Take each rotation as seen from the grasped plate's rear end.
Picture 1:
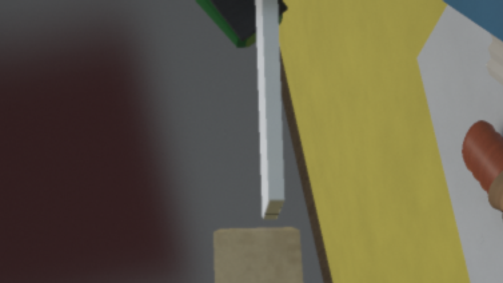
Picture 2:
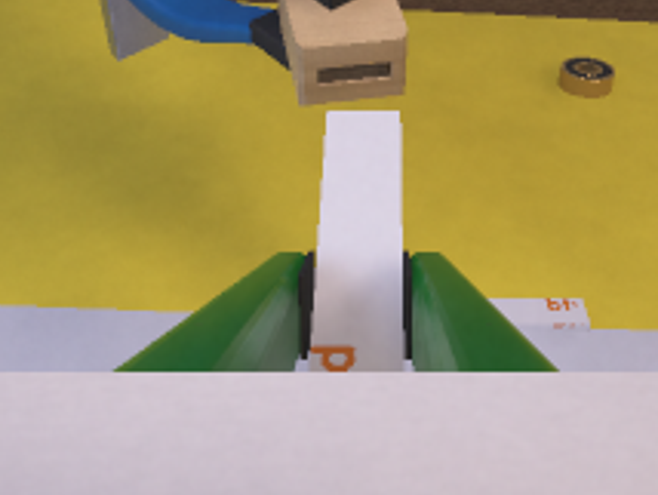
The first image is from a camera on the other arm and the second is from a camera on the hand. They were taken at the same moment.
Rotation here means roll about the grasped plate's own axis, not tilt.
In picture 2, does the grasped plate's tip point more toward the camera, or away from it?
Away
